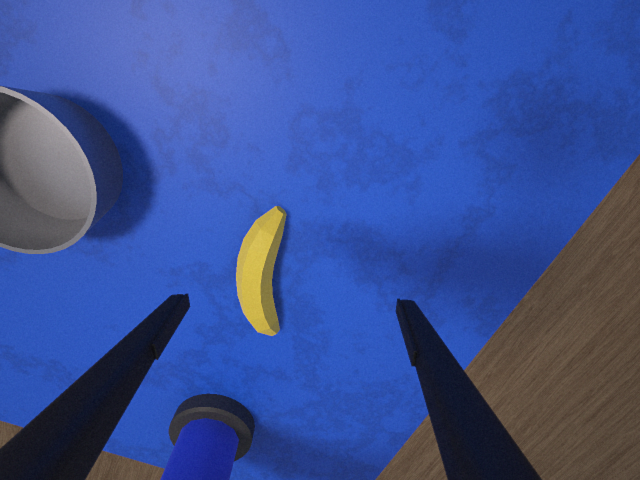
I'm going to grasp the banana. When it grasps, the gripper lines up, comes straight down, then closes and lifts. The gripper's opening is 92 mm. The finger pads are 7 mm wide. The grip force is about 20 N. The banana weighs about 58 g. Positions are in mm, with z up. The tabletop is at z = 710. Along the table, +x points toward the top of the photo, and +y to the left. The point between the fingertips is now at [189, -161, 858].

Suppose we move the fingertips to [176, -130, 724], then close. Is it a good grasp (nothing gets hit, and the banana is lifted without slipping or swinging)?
No.

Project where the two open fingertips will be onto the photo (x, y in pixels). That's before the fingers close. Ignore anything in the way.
[213, 220] and [327, 222]

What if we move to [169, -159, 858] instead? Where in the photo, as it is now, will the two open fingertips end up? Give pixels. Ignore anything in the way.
[191, 335] and [387, 340]

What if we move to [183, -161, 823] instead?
[213, 273] and [384, 277]

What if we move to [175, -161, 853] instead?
[197, 319] and [391, 324]

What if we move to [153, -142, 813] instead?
[193, 308] and [346, 312]

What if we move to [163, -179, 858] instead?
[236, 347] and [430, 352]

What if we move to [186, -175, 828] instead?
[236, 273] and [412, 277]

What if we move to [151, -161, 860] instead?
[199, 370] and [390, 375]

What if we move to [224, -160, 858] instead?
[175, 228] and [401, 233]
